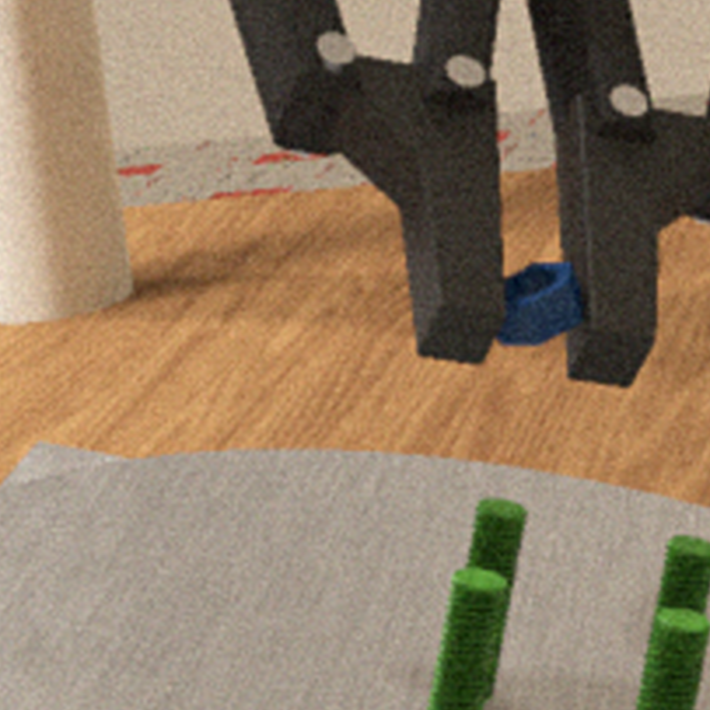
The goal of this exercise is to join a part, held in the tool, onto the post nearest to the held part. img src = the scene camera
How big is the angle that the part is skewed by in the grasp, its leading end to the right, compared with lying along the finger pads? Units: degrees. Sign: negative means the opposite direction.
33

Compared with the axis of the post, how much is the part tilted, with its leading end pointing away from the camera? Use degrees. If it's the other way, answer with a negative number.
11

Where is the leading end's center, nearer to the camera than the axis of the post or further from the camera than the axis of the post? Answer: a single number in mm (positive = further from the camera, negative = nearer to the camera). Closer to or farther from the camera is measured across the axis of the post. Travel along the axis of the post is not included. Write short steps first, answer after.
Leading end at [543, 324], post at [502, 506]
Gap along the axis ≈ 22.9 mm
Pushed straight on, it lands at [506, 519]
Its miss has a component of 12.0 px nearer to the camera
Scale that way ≈ 2.98 px/mm
Offset = 12.0 / 2.98 = 4.0 mm
Final answer: -4.0

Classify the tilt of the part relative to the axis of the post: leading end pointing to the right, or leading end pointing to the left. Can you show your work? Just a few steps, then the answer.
Leading end at [543, 324]
10 mm back along its center line: [513, 245]
If it were straight, that would be at [559, 237]
The difference has a component of 43.5 px to the left
At about 9.13 px/mm, that's 43.5 / 9.13 = 4.8 mm
Its back end leans asin(4.8 / 10) = 29° that way, so its leading end points to the right
Final answer: Right

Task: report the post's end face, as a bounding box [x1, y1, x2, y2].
[477, 497, 527, 516]

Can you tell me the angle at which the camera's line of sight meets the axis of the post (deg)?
71

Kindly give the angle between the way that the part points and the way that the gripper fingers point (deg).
63

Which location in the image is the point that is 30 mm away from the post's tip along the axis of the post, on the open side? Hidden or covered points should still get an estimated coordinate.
[550, 252]

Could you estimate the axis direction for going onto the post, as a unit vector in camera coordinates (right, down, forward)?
[-0.18, 0.97, 0.15]

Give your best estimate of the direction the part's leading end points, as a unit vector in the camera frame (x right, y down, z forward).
[0.31, 0.90, 0.30]
